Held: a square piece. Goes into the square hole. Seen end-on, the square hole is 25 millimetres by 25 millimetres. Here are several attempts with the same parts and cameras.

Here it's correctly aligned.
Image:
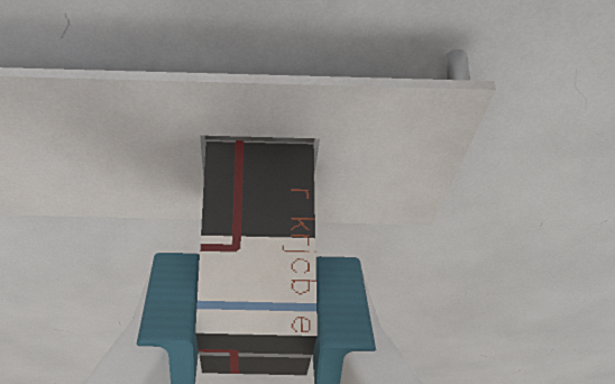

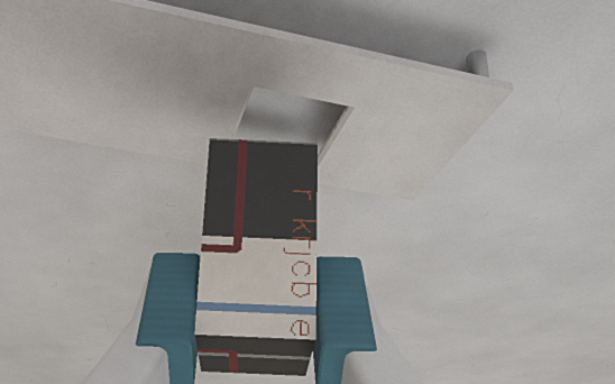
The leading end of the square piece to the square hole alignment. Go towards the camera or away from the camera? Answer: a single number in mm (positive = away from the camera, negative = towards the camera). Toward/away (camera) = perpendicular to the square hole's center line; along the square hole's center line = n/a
10.5

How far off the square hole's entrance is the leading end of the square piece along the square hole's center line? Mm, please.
20.0 mm

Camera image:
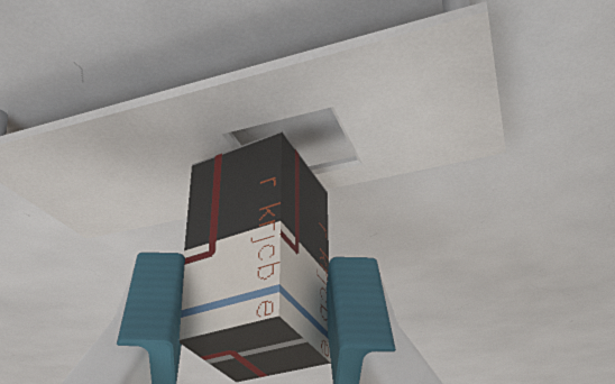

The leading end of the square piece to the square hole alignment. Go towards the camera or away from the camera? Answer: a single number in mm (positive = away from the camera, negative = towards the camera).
-2.6

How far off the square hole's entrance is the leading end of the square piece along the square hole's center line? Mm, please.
5.9 mm

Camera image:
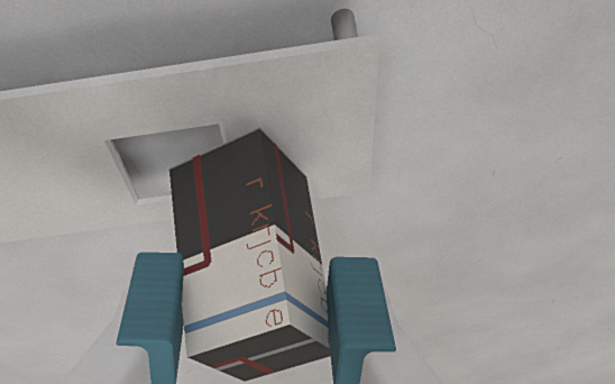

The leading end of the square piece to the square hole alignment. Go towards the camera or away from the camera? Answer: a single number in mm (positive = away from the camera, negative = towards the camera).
-0.2

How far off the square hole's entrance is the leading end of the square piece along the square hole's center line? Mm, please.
2.6 mm
